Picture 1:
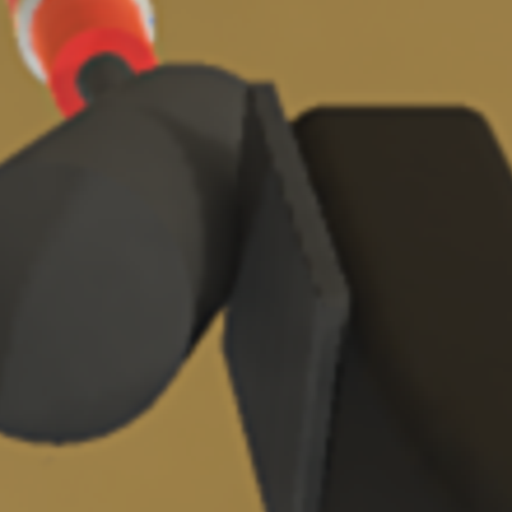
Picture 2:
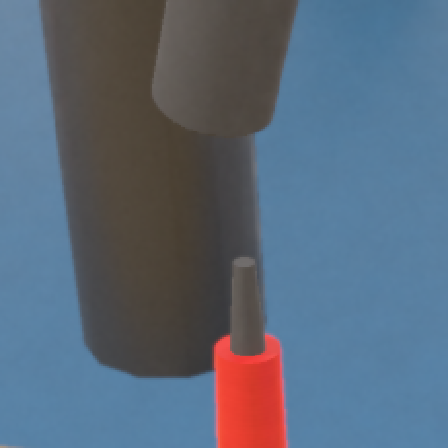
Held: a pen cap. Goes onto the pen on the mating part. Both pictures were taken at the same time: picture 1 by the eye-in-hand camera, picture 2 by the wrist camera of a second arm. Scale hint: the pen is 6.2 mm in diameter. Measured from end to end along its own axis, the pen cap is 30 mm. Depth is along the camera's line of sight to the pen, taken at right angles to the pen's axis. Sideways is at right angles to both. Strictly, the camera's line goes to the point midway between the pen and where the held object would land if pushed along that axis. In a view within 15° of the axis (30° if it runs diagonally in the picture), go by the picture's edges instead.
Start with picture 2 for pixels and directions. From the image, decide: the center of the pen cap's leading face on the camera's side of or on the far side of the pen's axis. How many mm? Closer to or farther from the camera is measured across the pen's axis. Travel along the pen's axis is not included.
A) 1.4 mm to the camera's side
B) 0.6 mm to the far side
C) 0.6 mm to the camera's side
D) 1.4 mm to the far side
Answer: C
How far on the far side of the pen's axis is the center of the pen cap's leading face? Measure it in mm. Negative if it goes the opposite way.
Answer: -0.6
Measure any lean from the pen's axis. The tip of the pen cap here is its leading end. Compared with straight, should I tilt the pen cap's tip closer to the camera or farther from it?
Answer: Closer to the camera.
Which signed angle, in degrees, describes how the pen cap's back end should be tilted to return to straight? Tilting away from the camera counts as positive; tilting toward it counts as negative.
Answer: +11°
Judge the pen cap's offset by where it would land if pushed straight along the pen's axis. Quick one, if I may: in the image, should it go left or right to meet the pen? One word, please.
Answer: right
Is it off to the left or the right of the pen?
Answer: left
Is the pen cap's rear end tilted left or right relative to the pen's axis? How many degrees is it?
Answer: 12° right
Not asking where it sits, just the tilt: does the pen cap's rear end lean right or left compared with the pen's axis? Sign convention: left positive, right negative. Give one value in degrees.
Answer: -12
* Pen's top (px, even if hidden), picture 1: [119, 119]
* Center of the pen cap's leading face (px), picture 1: [186, 170]
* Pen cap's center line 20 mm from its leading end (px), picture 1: [104, 250]
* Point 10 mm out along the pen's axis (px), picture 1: [140, 174]
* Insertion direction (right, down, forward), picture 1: [-0.02, -0.32, 0.95]
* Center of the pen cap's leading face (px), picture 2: [212, 104]
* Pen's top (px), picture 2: [244, 262]
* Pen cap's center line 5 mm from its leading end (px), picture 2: [223, 48]
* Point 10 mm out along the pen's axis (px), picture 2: [238, 148]
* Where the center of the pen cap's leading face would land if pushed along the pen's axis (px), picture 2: [221, 266]
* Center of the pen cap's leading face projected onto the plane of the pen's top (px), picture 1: [152, 94]
